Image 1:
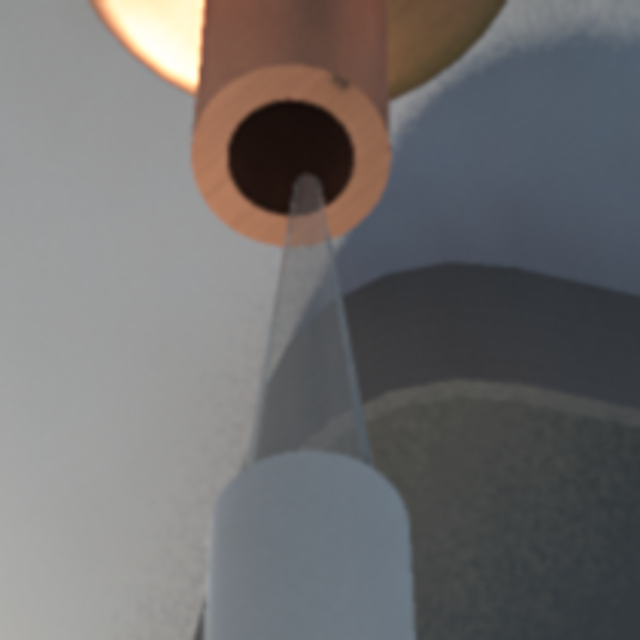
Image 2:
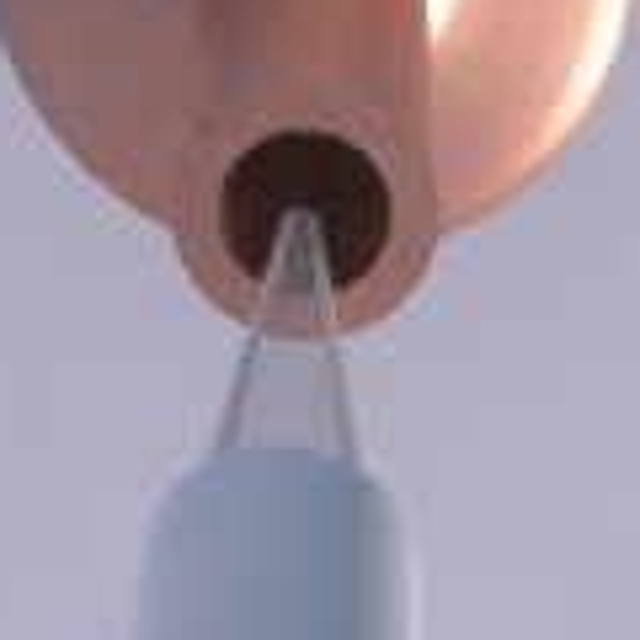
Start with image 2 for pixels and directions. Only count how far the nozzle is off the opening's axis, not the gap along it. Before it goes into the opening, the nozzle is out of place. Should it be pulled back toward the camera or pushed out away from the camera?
Pushed out
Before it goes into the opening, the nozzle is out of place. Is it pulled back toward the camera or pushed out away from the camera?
Pulled back
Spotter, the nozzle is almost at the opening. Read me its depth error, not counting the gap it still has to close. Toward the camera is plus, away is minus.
+2 mm
